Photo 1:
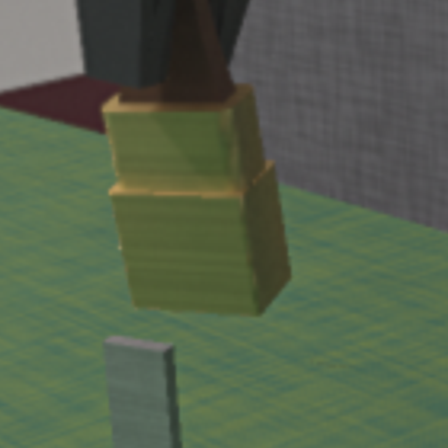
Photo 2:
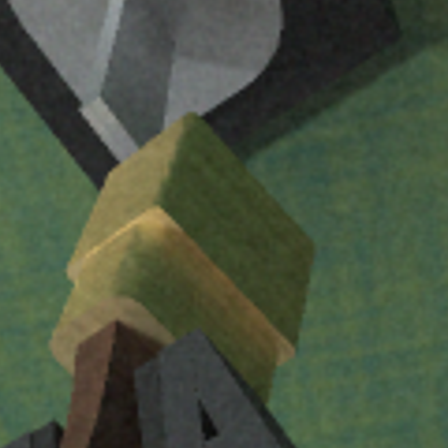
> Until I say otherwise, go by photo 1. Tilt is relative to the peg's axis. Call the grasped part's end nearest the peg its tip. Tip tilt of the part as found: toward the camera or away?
As found, the tip is tilted 7.1° away from the camera.
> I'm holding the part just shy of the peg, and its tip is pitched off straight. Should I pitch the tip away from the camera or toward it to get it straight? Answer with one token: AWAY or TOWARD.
TOWARD
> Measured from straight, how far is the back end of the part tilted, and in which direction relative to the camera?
7.1°, toward the camera
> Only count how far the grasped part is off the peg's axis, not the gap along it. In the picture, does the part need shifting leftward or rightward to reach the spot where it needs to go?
It needs shifting leftward.
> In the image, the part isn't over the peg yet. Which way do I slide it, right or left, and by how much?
Left, 10.2 mm
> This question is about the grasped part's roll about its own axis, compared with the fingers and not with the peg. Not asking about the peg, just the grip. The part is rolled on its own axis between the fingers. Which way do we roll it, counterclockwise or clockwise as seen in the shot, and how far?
Clockwise, 6.4°
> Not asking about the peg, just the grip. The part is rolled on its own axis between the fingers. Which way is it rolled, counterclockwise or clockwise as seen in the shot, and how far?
Counterclockwise, 6.4°
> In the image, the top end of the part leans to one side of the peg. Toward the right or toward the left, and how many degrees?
Toward the left, 5.6°
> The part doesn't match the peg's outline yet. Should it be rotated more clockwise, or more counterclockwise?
It should be rotated more clockwise.
